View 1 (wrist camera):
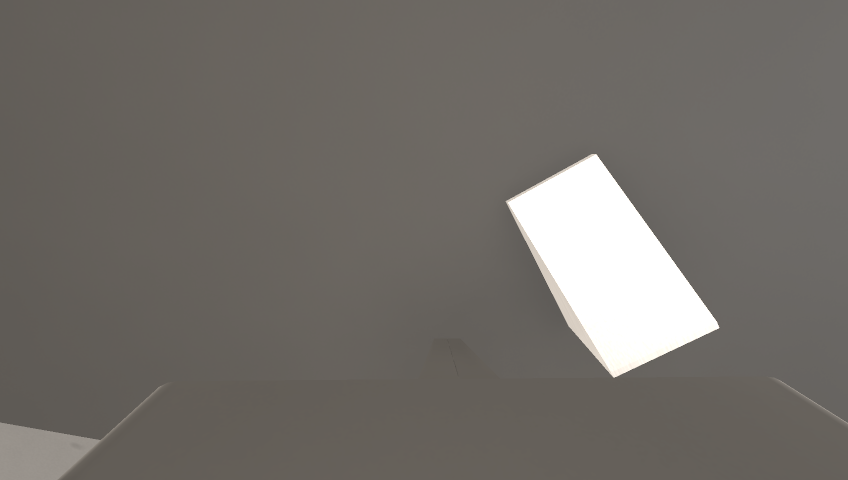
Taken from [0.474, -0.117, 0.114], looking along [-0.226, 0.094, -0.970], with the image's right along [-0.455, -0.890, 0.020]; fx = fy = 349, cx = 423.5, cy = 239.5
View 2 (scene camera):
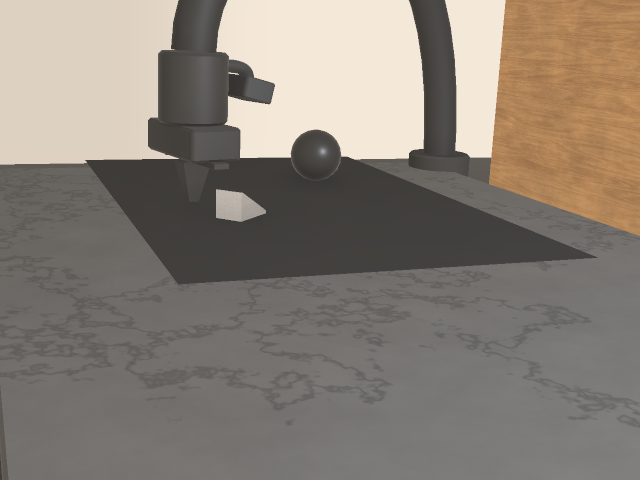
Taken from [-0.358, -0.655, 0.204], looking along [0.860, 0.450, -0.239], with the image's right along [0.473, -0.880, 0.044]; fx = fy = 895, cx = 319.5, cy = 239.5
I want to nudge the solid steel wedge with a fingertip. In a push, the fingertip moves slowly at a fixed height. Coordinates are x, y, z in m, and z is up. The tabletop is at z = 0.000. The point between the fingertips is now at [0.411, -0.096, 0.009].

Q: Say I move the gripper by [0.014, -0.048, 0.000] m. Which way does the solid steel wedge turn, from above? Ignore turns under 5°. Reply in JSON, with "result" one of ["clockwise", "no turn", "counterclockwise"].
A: {"result": "clockwise"}

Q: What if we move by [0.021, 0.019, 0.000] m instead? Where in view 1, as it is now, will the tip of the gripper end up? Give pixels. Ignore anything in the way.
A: [366, 325]
